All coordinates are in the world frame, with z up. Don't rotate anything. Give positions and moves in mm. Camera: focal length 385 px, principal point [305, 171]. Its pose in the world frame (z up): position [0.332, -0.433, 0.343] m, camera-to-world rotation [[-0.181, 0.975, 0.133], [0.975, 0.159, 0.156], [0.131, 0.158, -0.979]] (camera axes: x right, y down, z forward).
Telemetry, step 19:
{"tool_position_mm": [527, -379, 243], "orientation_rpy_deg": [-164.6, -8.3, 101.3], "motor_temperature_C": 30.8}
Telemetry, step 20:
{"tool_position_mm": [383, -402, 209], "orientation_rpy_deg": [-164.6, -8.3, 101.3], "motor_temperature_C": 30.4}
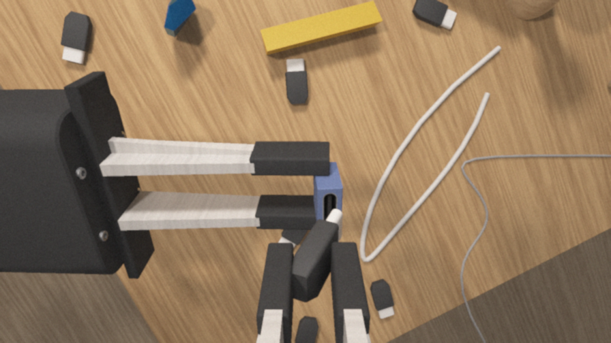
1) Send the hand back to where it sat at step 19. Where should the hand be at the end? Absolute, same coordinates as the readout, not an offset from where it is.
[527, -379, 243]

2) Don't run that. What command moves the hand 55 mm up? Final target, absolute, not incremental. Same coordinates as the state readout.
[383, -402, 264]

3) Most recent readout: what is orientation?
[-164.6, -8.3, 101.3]
